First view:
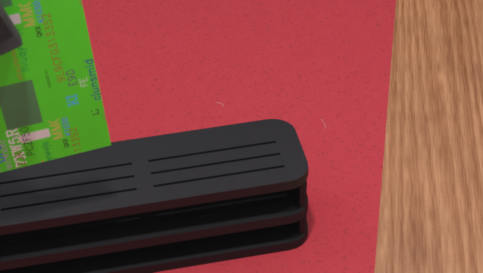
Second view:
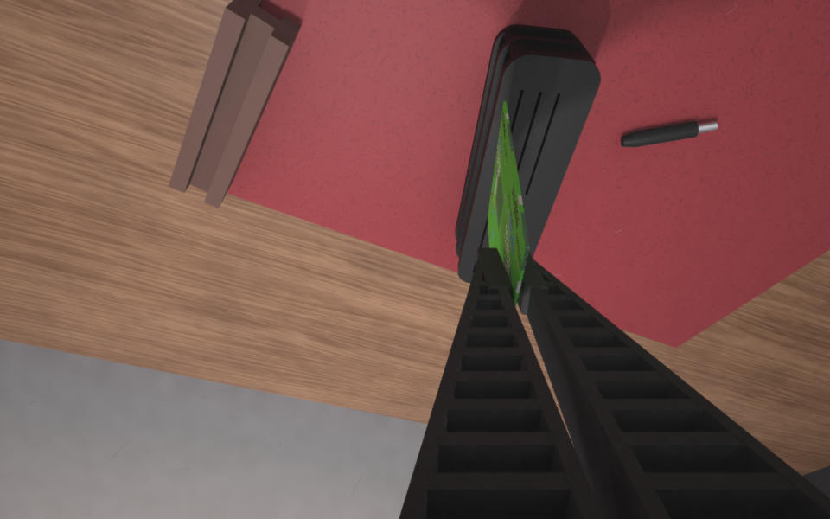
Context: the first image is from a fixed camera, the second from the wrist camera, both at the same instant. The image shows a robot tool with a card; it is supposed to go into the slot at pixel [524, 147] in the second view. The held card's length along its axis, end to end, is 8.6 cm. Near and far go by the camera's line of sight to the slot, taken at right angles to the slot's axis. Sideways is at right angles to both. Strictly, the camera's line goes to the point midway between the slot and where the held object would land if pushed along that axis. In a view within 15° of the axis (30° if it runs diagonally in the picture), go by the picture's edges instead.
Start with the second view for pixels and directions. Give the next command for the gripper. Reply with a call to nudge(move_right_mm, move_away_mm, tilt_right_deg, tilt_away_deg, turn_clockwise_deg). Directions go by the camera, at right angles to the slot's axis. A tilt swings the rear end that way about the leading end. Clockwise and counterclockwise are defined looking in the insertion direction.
nudge(13.8, 14.9, 3, 4, 5)
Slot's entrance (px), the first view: (67, 186)
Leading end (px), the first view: (41, 162)
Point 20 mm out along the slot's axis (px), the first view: (61, 148)
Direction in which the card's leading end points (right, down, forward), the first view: [0.07, 0.72, 0.69]
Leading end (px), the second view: (495, 164)
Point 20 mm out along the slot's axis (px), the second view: (531, 170)
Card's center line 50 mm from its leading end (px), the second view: (503, 239)
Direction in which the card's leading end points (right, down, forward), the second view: [0.09, -0.66, 0.74]
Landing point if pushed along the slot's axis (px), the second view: (488, 129)
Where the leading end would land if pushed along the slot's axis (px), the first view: (52, 219)
